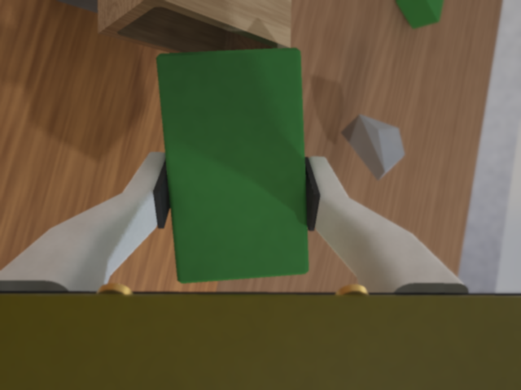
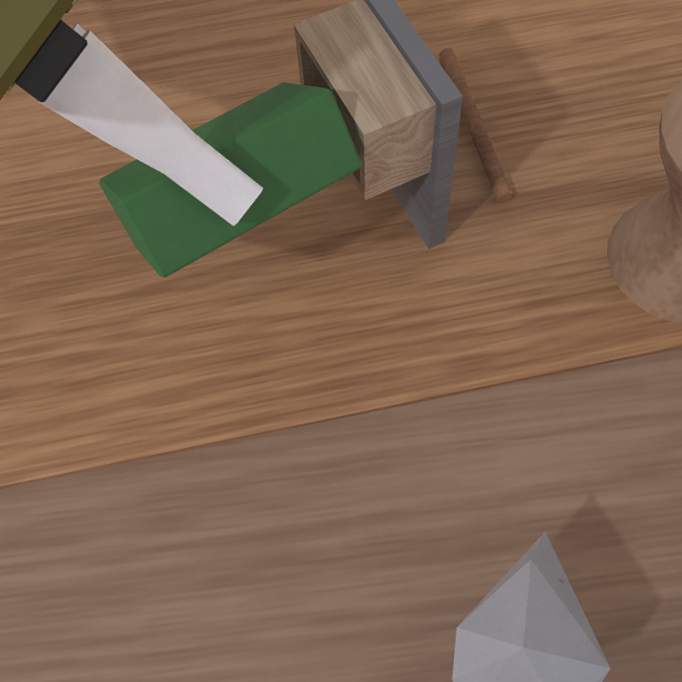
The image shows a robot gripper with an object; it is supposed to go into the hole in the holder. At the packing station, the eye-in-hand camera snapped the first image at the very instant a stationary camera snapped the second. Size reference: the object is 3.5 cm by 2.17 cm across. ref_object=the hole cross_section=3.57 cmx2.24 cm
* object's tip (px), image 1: (229, 59)
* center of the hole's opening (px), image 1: (198, 40)
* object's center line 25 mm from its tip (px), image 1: (235, 153)
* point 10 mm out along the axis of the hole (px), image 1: (198, 79)
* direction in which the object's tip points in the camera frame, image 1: [-0.06, -0.99, -0.15]
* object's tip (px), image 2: (322, 122)
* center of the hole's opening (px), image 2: (330, 113)
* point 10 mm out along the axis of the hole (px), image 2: (296, 127)
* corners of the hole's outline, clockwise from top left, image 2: (299, 39), (358, 134), (360, 185), (305, 96)
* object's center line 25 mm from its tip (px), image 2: (240, 166)
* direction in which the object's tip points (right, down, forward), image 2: [0.84, -0.51, 0.20]
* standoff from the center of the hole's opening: 4.8 mm
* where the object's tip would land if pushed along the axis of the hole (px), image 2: (339, 115)
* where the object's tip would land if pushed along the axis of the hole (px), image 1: (229, 41)
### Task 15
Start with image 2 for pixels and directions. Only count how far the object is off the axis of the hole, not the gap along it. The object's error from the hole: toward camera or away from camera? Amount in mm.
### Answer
Toward camera, 8.3 mm.
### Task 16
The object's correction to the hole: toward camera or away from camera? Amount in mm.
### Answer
Away from camera, 8.3 mm.
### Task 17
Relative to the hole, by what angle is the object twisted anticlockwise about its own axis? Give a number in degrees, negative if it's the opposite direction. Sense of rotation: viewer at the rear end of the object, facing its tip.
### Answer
40
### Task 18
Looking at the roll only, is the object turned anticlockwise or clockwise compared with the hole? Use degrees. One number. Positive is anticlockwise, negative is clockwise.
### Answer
40
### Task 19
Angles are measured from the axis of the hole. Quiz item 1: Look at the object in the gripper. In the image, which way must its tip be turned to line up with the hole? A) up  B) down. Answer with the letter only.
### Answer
B
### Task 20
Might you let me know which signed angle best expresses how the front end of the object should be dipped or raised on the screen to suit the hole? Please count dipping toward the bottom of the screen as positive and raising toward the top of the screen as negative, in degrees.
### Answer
+6°
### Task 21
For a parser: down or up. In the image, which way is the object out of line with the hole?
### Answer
down
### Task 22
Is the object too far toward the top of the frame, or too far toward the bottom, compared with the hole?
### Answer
Too far toward the bottom
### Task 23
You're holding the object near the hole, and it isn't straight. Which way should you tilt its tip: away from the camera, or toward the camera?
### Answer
toward
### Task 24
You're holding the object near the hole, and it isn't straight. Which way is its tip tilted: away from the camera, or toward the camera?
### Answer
away
